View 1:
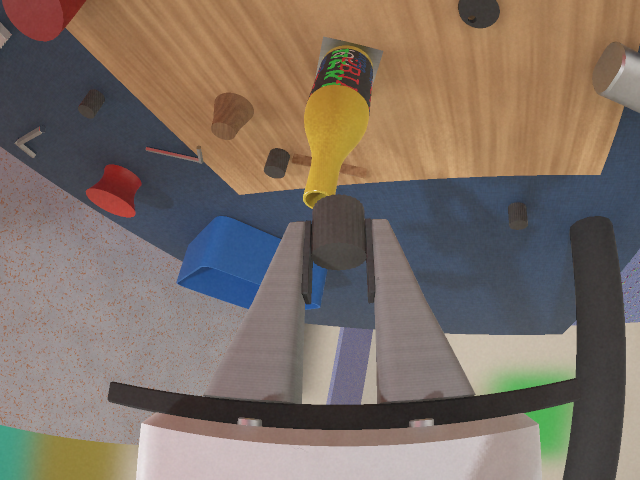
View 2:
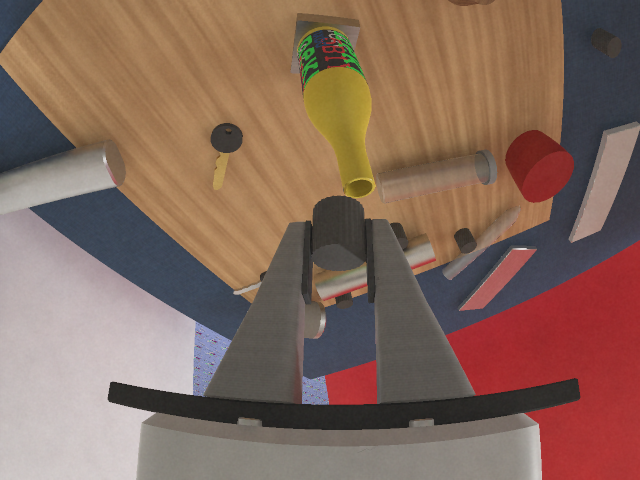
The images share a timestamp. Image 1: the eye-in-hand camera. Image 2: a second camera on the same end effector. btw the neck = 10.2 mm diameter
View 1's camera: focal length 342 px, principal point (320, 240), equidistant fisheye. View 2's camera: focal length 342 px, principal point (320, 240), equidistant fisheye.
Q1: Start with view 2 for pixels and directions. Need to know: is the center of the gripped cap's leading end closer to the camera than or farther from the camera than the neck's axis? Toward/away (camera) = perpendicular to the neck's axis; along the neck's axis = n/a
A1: Farther
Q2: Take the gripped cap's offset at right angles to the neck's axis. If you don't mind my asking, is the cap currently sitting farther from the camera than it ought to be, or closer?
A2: farther
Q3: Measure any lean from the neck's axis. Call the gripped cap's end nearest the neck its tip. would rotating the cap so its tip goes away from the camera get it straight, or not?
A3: no
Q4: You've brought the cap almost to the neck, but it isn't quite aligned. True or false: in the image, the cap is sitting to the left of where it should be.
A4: True
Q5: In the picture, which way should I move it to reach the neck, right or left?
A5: right
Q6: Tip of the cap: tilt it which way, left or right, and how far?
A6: 7° to the left
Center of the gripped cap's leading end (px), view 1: (338, 210)
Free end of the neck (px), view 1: (318, 200)
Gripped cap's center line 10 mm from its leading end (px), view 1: (338, 238)
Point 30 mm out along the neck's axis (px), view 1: (300, 283)
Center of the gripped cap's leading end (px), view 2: (338, 211)
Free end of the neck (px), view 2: (359, 188)
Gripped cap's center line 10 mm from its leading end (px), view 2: (338, 239)
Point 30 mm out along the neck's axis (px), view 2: (378, 276)
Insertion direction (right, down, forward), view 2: [-0.11, -0.85, 0.51]
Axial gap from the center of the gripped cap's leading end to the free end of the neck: 6 mm
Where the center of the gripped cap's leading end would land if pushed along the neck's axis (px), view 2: (336, 197)
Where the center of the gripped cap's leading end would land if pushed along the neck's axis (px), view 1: (340, 196)
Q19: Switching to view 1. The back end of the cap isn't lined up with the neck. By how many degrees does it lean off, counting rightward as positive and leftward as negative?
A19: +8°
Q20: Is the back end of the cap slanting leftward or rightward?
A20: It slants rightward.
